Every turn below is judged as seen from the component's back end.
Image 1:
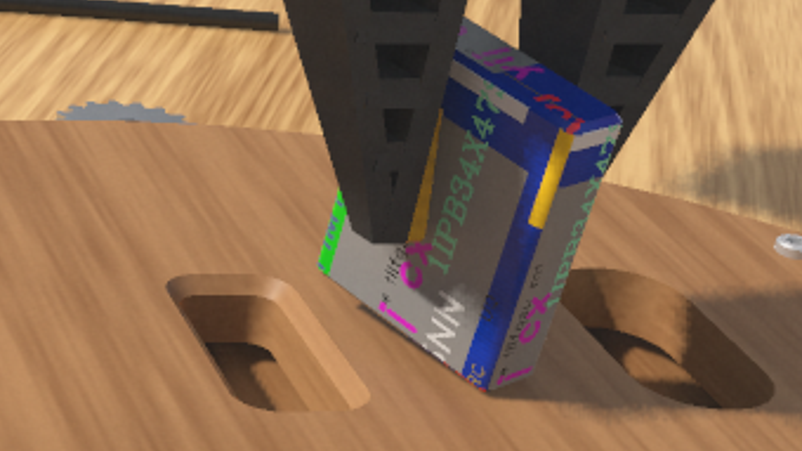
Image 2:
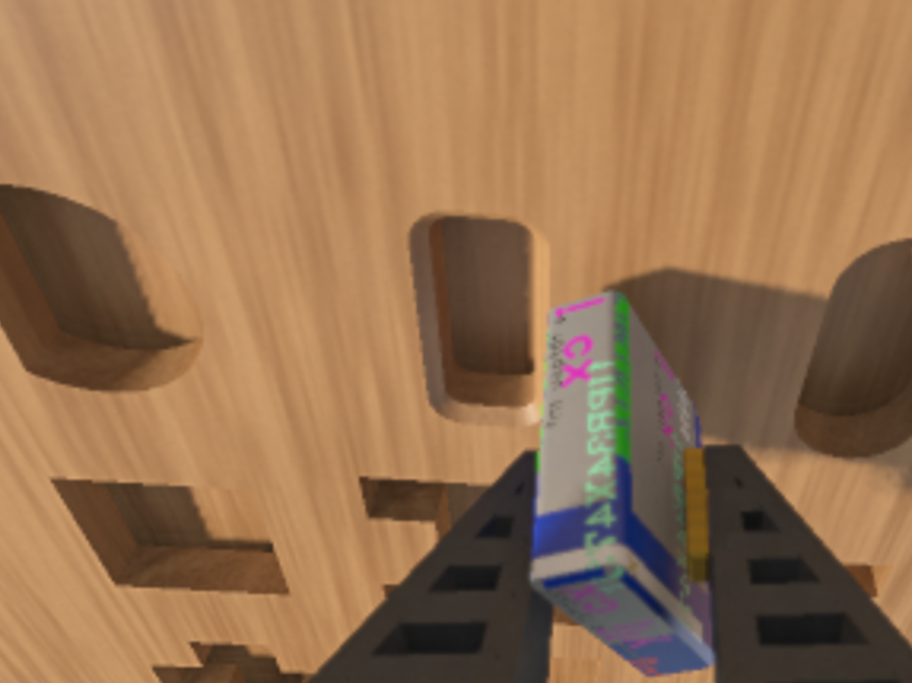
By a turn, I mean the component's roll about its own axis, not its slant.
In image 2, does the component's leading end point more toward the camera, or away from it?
Away
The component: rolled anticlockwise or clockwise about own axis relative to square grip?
Anticlockwise
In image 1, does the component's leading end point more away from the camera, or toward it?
Away
